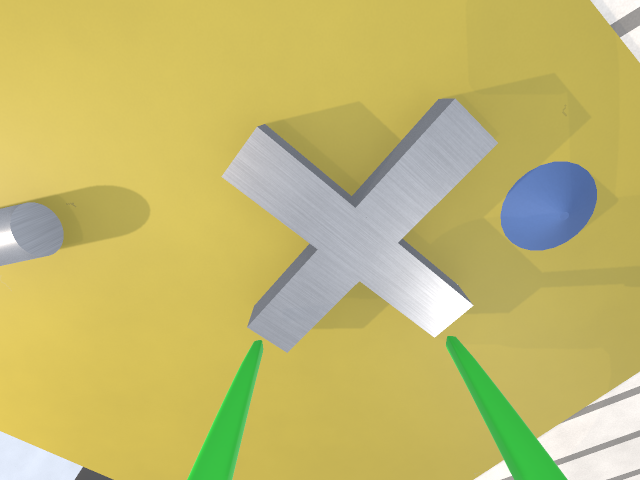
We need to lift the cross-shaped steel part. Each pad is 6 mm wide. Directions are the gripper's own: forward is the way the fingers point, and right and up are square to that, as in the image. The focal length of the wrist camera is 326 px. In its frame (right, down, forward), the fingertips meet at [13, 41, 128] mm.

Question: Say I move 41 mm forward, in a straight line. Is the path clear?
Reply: No
